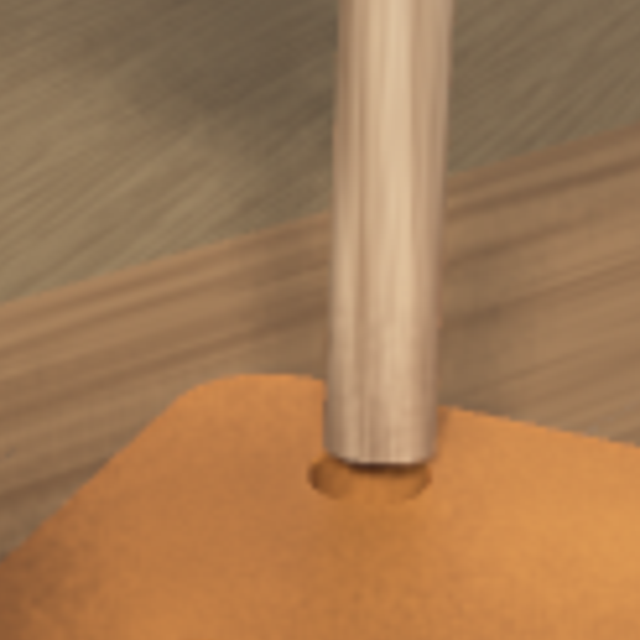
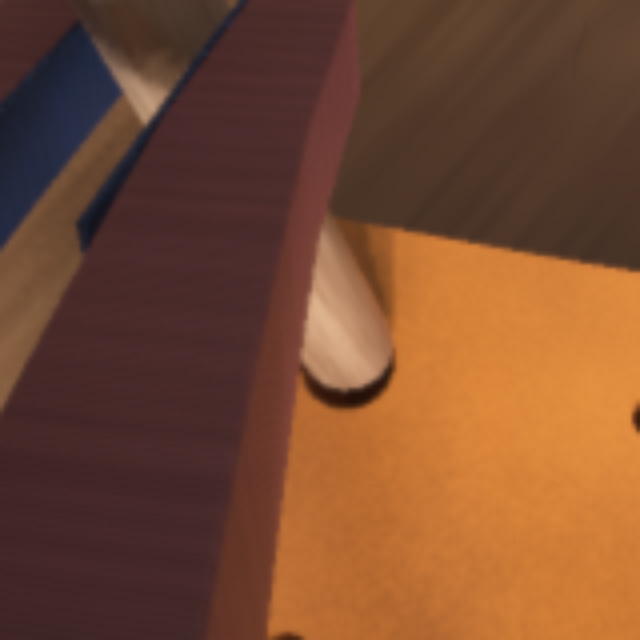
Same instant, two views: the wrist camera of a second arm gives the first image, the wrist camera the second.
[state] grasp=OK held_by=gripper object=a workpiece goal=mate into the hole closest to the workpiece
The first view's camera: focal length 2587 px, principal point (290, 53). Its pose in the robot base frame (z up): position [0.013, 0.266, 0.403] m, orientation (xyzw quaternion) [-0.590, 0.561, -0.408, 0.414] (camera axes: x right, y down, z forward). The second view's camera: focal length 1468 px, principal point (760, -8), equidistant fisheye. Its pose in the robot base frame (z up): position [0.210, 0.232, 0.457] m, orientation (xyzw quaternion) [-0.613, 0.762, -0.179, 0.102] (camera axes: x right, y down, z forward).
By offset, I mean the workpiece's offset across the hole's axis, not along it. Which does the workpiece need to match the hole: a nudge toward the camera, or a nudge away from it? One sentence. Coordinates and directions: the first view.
It needs a nudge toward the camera.
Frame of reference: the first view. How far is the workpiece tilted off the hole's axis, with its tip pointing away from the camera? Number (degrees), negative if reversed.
-11
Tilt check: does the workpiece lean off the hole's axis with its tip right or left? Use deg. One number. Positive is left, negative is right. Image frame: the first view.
0
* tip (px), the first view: (378, 447)
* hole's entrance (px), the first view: (369, 474)
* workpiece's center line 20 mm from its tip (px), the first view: (386, 252)
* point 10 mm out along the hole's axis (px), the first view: (371, 384)
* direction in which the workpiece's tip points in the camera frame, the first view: [-0.03, 0.99, 0.13]
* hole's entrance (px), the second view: (346, 359)
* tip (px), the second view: (347, 345)
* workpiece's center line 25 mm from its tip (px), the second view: (296, 261)
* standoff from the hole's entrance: 2 mm
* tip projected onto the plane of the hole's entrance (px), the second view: (351, 348)
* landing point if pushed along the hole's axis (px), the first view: (378, 468)
